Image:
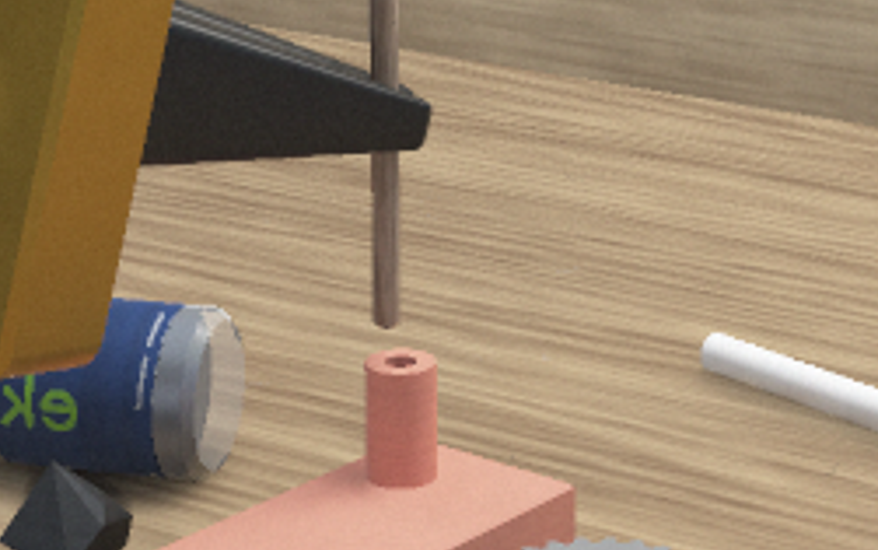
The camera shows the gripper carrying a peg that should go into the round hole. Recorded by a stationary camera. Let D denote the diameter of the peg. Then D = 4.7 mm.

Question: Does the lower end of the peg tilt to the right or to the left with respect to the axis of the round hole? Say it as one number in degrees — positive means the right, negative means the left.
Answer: 0
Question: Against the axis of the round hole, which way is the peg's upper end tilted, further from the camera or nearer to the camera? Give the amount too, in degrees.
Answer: 0°
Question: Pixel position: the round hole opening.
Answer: (400, 361)
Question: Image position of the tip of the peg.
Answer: (387, 325)
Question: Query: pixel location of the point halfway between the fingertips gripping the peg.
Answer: (416, 118)
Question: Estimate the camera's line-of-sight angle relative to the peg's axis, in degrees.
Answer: 70
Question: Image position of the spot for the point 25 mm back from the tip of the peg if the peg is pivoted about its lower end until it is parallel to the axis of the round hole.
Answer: (385, 181)
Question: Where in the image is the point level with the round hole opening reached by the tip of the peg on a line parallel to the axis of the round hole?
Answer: (387, 363)
